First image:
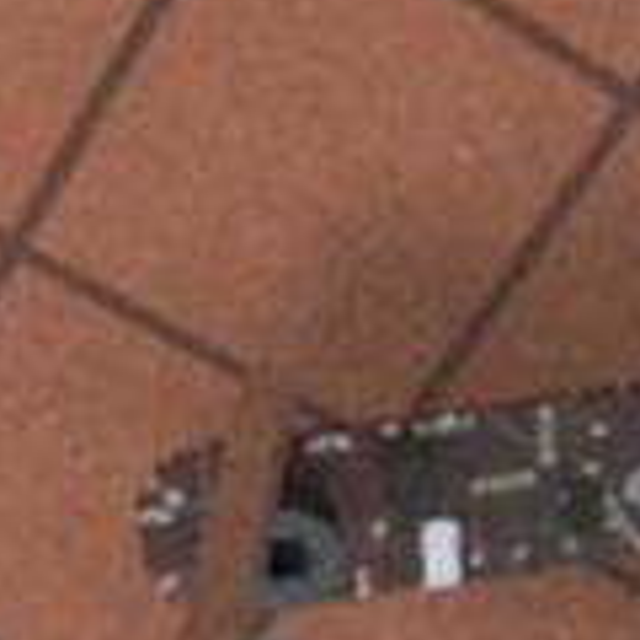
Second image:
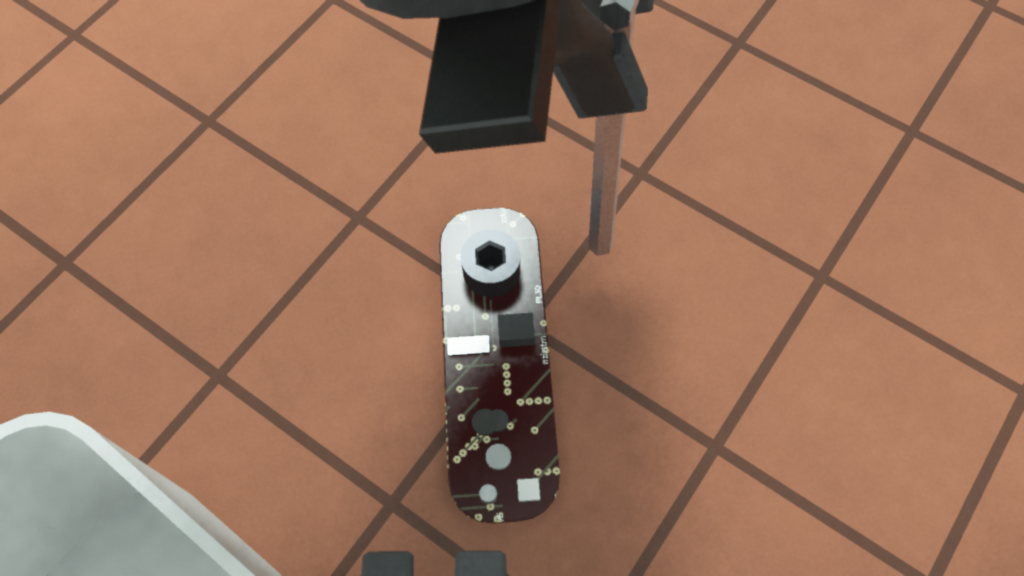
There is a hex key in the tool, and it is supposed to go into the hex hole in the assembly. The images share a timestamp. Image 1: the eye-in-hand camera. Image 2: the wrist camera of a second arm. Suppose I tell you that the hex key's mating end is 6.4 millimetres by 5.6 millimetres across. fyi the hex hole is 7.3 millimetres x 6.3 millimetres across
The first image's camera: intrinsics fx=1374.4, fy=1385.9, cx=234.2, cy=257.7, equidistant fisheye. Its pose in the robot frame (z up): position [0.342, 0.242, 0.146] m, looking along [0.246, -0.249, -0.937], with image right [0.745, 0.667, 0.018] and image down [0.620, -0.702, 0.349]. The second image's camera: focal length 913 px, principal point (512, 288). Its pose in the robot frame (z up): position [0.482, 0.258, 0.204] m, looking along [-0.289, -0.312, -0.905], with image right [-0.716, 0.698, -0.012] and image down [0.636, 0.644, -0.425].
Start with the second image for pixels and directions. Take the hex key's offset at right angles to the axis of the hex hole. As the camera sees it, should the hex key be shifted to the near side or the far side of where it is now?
the near side
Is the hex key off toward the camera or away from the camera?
away from the camera
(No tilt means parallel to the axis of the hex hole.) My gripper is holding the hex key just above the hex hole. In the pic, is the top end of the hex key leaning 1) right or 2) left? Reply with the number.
2
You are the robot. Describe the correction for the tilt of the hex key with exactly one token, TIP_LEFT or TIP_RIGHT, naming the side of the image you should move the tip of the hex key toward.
TIP_LEFT
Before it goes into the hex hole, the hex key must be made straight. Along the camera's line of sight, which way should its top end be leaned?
Toward the camera
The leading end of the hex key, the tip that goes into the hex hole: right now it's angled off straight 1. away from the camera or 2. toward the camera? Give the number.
2
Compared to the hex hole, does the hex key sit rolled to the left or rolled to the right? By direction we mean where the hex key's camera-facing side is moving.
Left
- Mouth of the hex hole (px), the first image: (284, 562)
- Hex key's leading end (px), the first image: (271, 381)
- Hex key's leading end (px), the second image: (600, 246)
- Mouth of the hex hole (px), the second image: (490, 255)
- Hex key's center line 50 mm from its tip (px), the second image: (611, 103)
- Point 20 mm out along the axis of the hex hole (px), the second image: (487, 216)
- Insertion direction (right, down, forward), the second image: [0.01, 0.42, 0.91]
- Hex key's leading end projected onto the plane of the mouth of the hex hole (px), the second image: (599, 253)
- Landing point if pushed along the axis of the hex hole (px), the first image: (270, 367)
